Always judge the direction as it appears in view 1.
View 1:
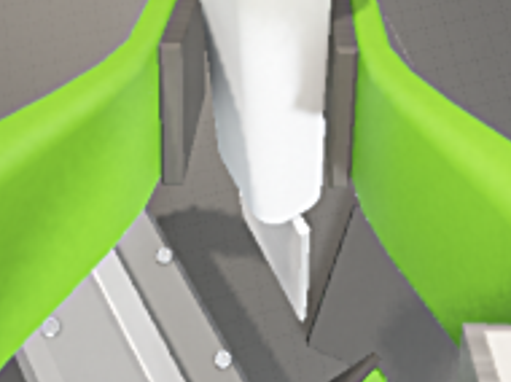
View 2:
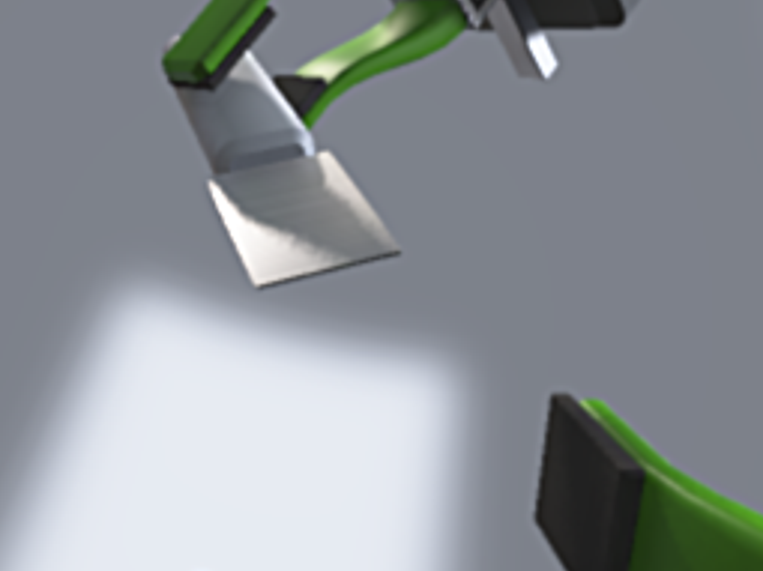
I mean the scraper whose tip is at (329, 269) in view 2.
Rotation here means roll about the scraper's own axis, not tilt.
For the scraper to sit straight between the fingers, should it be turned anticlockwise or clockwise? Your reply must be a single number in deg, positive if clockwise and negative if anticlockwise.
+31.0
